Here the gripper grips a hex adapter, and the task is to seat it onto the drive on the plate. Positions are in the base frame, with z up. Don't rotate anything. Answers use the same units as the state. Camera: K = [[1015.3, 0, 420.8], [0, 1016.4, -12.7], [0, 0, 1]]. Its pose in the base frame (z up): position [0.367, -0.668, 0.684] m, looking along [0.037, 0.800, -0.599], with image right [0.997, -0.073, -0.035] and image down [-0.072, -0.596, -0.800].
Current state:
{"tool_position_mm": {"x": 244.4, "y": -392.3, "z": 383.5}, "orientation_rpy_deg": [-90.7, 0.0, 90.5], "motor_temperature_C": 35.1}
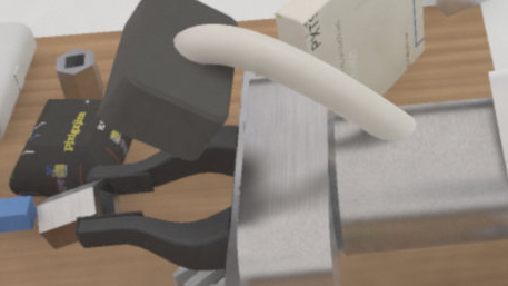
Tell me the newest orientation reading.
[-90.7, 0.0, 90.5]
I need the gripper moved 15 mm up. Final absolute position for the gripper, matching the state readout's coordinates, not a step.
{"x": 244.4, "y": -392.3, "z": 398.5}
